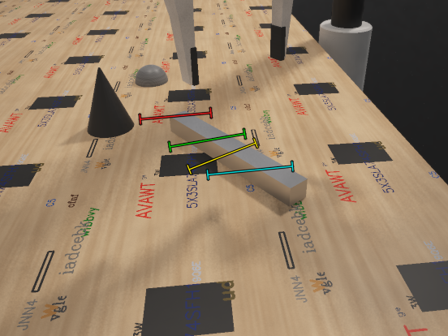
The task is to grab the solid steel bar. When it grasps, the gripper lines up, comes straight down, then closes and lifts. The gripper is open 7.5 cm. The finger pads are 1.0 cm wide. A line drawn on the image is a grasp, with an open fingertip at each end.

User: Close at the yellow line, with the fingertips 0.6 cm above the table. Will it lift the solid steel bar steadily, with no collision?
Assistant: Yes
